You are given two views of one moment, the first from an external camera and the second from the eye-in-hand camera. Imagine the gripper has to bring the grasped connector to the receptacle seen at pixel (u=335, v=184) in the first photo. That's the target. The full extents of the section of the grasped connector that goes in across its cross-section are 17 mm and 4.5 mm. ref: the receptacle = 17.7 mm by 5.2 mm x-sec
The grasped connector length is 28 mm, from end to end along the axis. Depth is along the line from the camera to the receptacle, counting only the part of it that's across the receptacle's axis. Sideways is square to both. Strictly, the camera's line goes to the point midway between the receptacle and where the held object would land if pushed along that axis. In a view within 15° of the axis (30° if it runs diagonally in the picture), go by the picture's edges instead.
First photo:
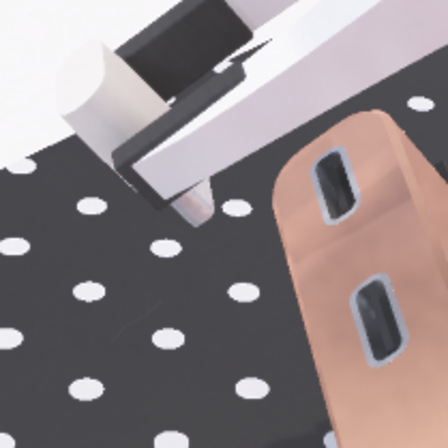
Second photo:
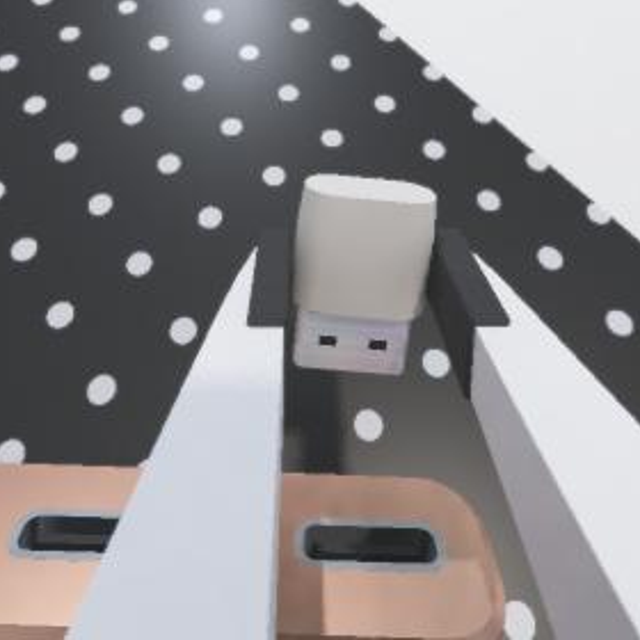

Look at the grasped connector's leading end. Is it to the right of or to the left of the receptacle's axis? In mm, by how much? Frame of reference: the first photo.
17 mm left
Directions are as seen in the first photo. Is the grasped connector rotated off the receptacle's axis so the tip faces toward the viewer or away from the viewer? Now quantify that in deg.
4° toward
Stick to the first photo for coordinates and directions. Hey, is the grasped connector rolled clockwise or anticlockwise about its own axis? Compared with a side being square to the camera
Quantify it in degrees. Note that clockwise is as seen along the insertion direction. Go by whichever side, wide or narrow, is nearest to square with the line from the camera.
17° clockwise
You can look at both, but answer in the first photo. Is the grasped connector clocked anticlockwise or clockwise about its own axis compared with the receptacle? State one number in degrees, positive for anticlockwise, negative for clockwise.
1
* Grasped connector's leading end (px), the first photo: [200, 195]
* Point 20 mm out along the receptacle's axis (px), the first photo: [262, 105]
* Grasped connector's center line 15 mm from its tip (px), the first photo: [137, 133]
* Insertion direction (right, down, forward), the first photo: [0.54, 0.55, 0.63]
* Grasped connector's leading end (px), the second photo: [347, 363]
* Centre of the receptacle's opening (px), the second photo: [369, 544]
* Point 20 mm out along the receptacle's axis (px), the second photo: [379, 411]
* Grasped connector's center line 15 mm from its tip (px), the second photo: [359, 272]
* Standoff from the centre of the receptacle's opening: 15 mm
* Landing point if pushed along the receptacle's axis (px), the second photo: [342, 446]
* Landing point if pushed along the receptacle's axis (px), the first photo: [256, 251]
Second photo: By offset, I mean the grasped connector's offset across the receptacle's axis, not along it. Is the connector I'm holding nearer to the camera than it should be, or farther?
It's farther than it should be.
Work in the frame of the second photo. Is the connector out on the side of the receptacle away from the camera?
Yes
